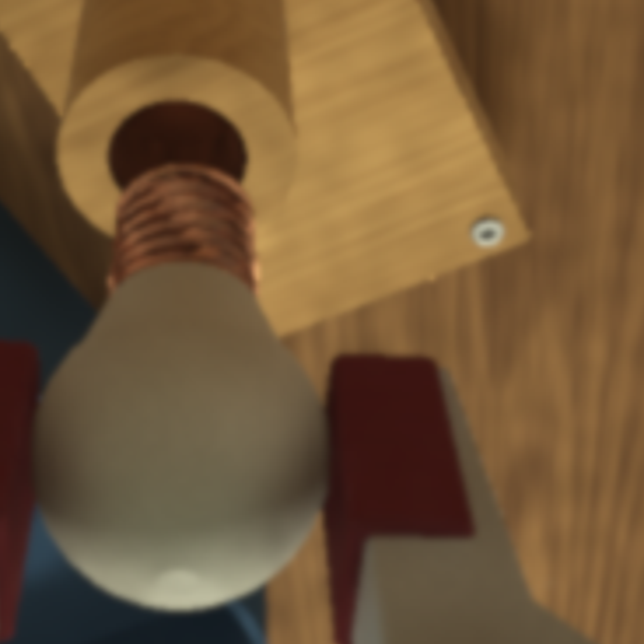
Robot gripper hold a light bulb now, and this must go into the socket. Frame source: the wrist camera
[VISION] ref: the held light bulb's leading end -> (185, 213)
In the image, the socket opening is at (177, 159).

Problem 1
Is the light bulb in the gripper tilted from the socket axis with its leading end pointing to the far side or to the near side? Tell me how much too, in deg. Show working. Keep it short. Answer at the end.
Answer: If it were straight, the light bulb would be seen about 37° from end-on
It's seen about 42° from end-on
Its tail end leans 42 - 37 = 5° to the far side, so its leading end points to the near side
=> 5° to the near side
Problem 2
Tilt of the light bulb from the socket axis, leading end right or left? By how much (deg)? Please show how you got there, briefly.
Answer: Leading end at (185, 213)
30 mm back along its center line: (180, 459)
If it were straight, that would be at (177, 436)
The difference has a component of 4.4 px right
At about 12.32 px/mm, that's 4.4 / 12.32 = 0.4 mm
Its tail end leans asin(0.4 / 30) = 1° that way, so its leading end points left
=> 1° left
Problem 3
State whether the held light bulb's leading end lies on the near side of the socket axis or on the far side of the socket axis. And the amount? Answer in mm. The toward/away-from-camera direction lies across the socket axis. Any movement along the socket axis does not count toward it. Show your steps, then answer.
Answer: Leading end at (185, 213), socket at (177, 159)
Gap along the axis ≈ 11.2 mm
Pushed straight in, it lands at (187, 150)
Its miss has a component of 10.4 px to the near side
Scale that way ≈ 7.85 px/mm
Offset = 10.4 / 7.85 = 1.3 mm
=> 1.3 mm to the near side
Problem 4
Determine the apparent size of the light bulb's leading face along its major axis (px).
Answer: 136
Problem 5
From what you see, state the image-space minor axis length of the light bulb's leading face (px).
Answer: 100
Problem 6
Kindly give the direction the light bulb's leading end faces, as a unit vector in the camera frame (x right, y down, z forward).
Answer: [-0.01, -0.69, 0.72]
